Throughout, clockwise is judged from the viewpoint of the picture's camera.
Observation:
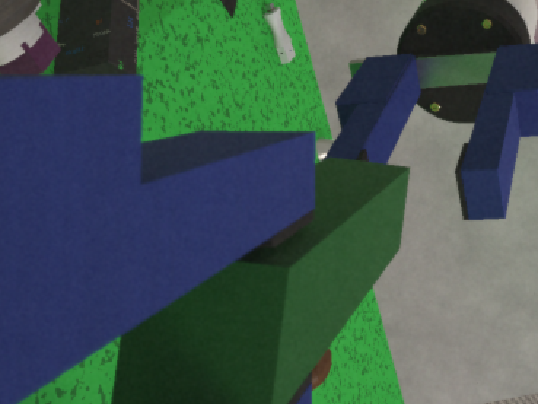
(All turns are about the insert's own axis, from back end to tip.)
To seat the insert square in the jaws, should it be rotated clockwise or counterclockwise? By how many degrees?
Counterclockwise, 6.7°
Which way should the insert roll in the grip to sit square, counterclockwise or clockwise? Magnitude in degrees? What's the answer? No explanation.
Counterclockwise, 6.7°
